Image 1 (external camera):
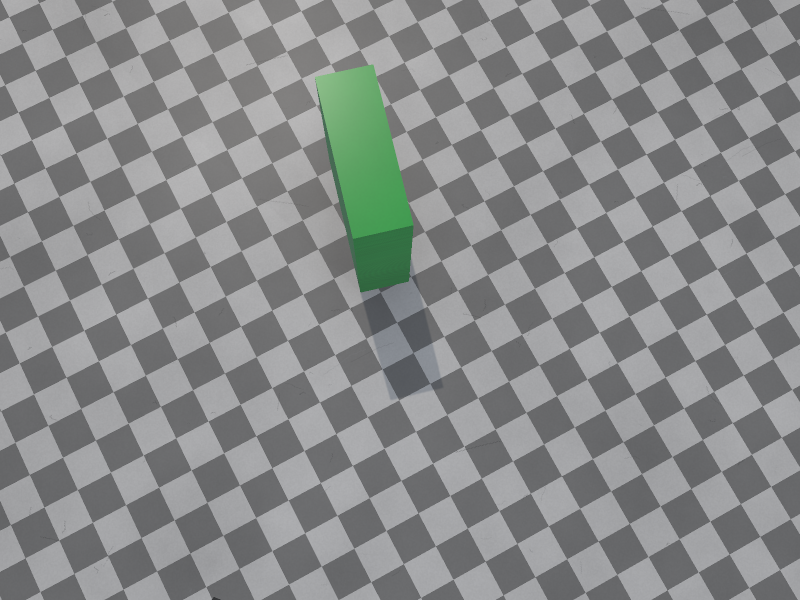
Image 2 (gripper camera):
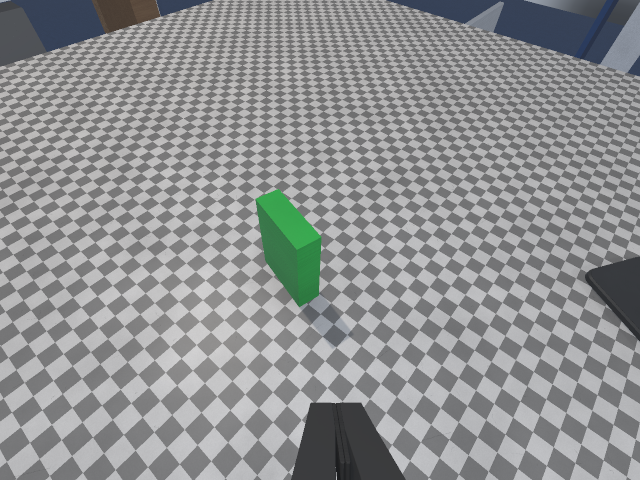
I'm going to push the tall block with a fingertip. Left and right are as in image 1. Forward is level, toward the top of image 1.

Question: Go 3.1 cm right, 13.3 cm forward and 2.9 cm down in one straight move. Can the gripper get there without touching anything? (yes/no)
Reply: yes
